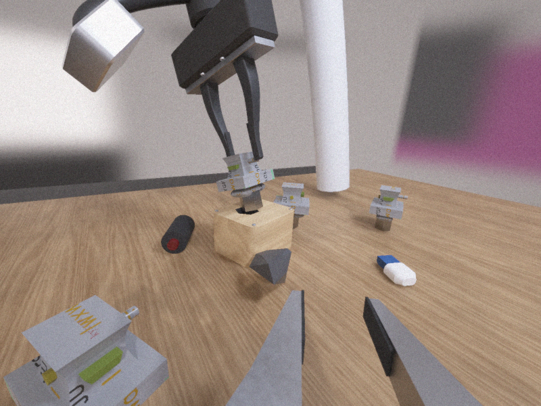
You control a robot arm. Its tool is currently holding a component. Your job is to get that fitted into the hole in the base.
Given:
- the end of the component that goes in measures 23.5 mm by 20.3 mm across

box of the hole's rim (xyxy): [236, 206, 257, 214]
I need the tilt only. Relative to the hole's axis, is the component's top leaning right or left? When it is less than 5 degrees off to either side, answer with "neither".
left
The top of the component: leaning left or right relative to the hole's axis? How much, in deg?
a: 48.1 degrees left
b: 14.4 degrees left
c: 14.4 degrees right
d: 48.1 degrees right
b
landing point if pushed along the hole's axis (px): (252, 211)
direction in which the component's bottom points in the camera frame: [0.21, 0.96, 0.17]
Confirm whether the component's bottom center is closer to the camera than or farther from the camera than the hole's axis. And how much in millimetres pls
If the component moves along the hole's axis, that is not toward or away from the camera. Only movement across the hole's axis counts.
Can't tell exactly from this view: somewhere between 7.0 mm closer and 7.0 mm farther. A closer look or another angle would help.
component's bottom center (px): (252, 208)
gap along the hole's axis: 3.2 mm
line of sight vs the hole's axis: 69.7 degrees
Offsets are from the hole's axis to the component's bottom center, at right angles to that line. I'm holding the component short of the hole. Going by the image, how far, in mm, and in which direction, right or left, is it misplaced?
6.2 mm, right
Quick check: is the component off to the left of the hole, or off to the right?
It's off to the right.
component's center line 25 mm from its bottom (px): (247, 186)
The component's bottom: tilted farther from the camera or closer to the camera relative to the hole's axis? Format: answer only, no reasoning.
closer
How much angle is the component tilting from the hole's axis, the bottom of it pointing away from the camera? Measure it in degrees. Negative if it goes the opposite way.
-9.6
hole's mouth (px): (247, 210)
